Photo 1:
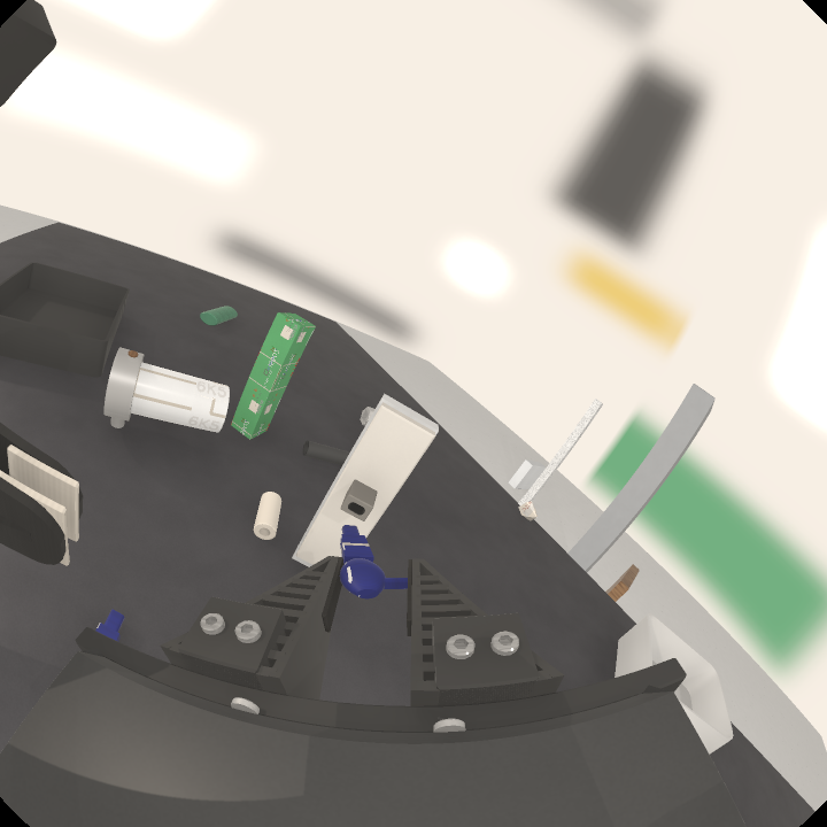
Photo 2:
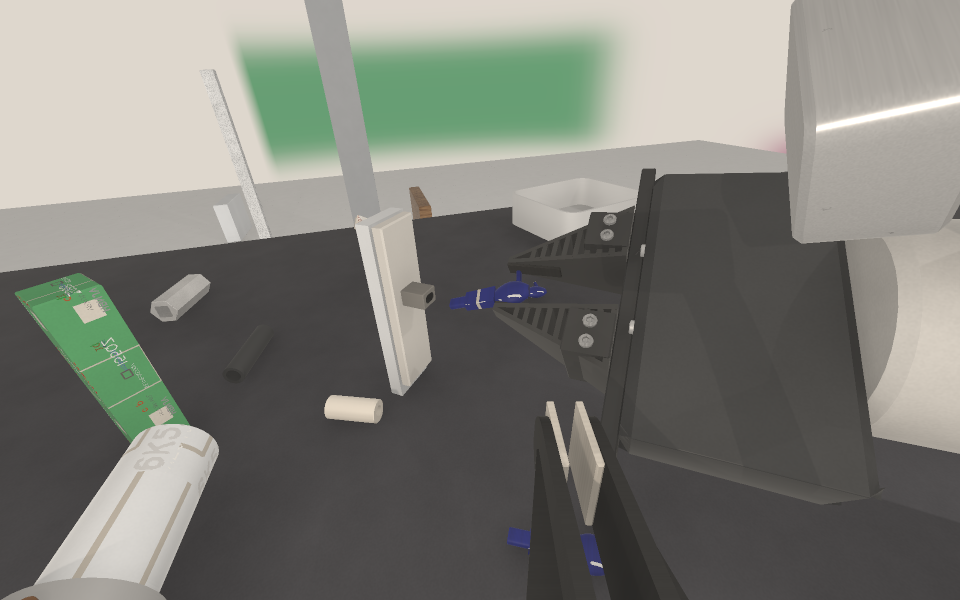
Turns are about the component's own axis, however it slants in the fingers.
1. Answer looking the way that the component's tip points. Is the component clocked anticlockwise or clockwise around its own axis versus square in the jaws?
Clockwise

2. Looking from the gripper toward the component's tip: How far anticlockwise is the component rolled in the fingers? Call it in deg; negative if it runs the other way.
-10.5

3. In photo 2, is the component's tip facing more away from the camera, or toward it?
Away
